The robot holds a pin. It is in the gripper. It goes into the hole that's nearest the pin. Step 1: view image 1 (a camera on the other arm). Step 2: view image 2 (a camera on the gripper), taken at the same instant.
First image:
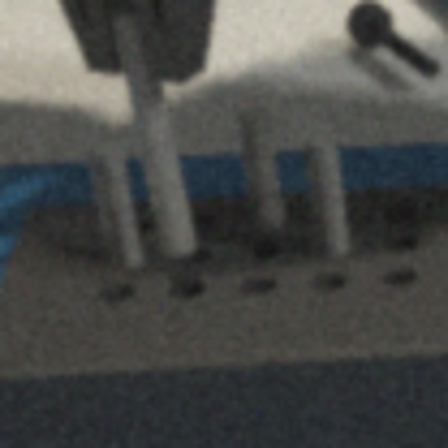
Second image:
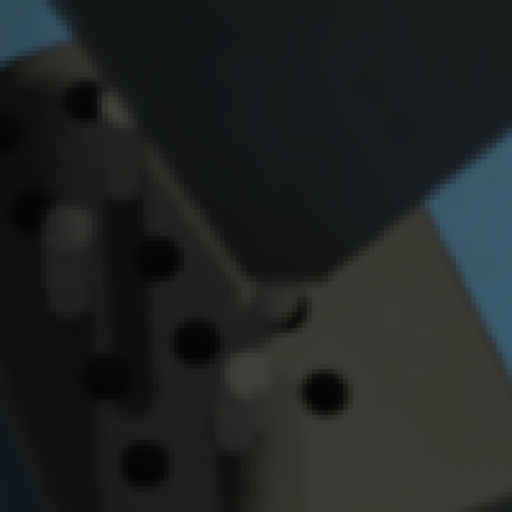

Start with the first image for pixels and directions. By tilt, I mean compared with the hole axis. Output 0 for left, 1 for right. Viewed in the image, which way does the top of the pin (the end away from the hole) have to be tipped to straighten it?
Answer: 1
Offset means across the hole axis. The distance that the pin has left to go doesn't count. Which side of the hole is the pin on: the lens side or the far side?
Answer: the far side
